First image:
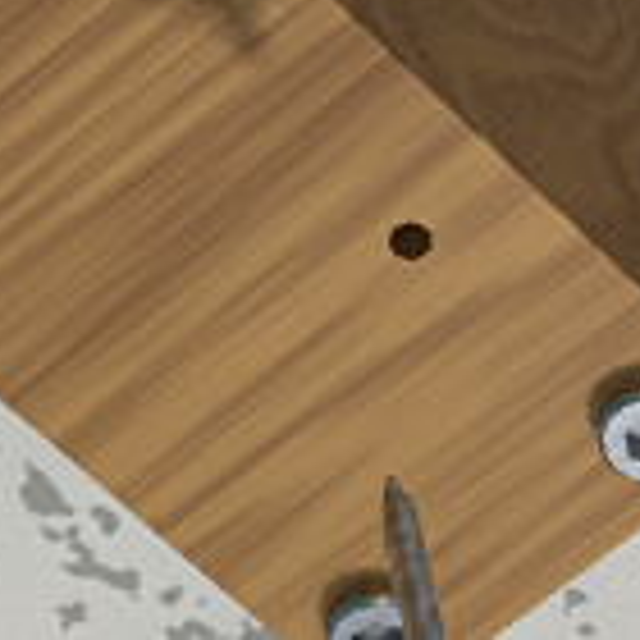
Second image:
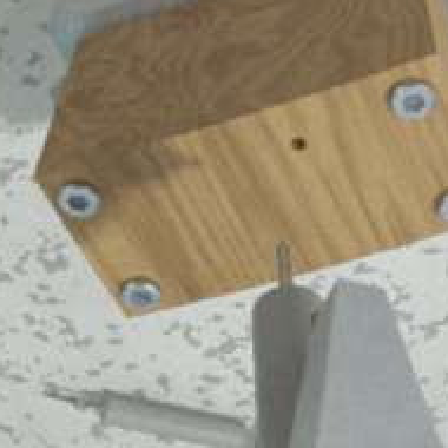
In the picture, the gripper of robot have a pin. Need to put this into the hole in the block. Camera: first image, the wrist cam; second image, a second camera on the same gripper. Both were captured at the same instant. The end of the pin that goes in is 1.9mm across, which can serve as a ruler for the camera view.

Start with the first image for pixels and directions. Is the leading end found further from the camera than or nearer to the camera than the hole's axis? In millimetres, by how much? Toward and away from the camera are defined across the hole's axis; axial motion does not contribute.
Nearer, 2.1 mm
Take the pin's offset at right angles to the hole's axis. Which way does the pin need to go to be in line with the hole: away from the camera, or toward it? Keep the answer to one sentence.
It needs to go away from the camera.
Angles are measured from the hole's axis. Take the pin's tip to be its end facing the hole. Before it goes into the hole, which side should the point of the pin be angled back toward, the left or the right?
It should be angled back toward the right.
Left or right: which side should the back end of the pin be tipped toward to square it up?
Left
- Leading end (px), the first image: (389, 477)
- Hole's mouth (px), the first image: (410, 241)
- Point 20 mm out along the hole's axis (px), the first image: (391, 481)
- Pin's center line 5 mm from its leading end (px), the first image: (404, 547)
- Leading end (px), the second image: (282, 240)
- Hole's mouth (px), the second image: (298, 144)
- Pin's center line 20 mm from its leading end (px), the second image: (290, 327)
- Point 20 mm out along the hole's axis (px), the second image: (297, 233)
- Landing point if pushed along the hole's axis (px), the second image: (285, 140)
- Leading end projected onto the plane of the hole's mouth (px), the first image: (410, 210)
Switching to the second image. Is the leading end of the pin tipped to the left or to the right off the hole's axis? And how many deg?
Left, 4°
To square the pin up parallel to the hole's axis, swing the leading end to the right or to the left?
Right
